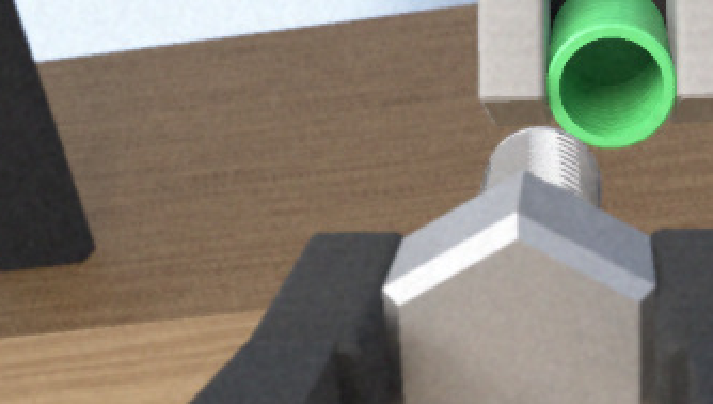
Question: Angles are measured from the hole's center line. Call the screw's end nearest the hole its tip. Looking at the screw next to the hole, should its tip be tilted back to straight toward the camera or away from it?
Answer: Its tip should be tilted back toward the camera.
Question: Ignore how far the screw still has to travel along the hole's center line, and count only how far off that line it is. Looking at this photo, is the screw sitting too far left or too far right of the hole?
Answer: It's sitting too far left.
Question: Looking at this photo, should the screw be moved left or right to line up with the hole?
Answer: It should be moved right.
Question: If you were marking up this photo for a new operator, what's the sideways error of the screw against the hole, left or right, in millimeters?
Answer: Left, 7 mm
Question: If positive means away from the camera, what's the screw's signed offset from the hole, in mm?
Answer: +1 mm
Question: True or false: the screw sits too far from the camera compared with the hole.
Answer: True
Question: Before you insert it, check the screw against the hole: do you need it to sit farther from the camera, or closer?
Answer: Closer
